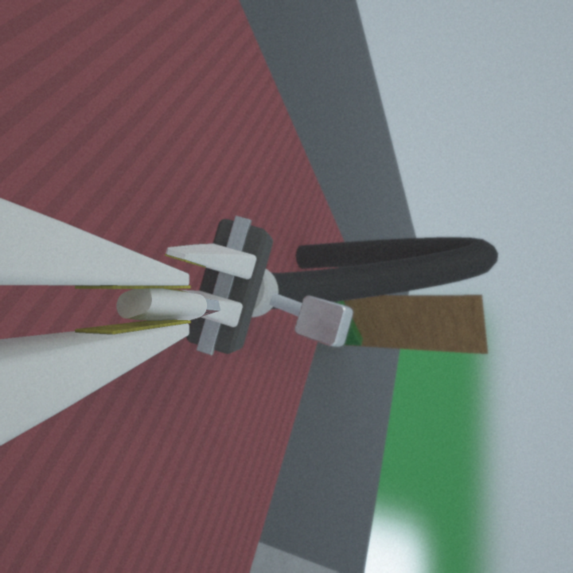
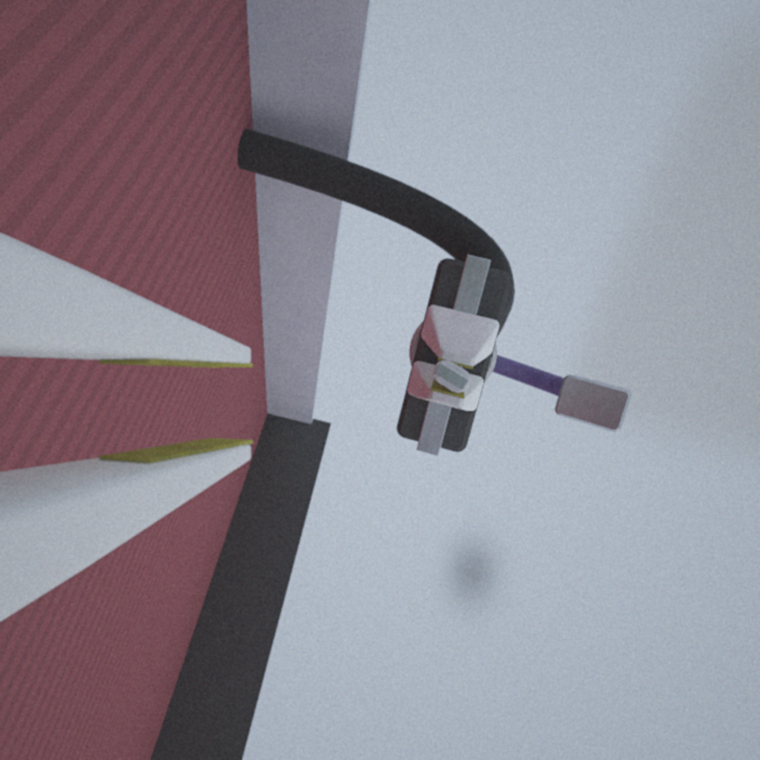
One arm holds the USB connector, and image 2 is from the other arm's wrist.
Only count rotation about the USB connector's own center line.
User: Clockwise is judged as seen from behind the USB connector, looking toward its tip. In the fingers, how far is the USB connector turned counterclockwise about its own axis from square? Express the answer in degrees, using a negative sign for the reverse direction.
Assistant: 17

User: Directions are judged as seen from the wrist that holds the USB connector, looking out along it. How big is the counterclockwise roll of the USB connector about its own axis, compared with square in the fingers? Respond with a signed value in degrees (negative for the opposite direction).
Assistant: 17
